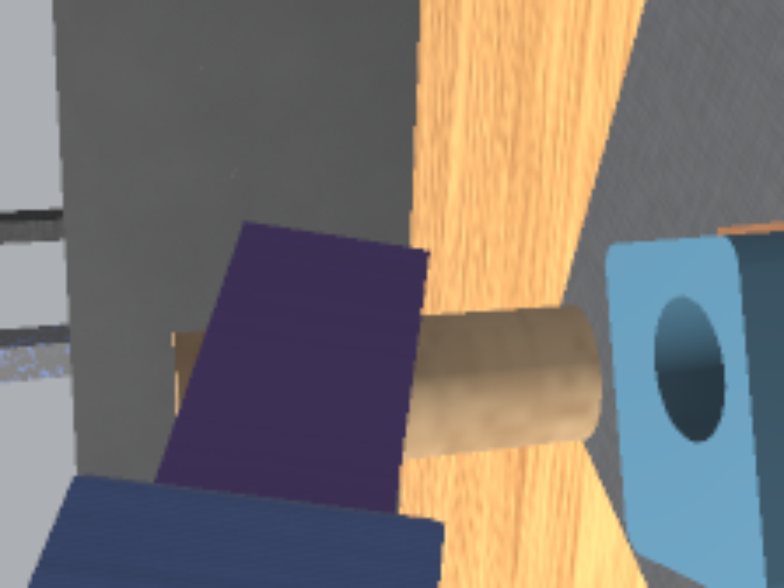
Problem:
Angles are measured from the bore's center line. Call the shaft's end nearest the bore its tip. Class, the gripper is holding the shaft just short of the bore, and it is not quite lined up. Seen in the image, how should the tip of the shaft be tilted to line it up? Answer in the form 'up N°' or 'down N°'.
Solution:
up 2°

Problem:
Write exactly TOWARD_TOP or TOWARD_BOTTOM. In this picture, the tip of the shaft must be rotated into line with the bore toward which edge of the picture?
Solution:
TOWARD_TOP

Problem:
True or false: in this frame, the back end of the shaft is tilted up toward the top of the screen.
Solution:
True

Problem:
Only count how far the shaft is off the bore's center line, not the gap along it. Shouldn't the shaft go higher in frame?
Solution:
No

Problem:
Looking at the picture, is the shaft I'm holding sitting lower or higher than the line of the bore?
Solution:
higher

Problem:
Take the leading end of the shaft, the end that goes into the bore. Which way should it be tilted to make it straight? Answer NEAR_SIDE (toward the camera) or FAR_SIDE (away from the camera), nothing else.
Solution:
FAR_SIDE
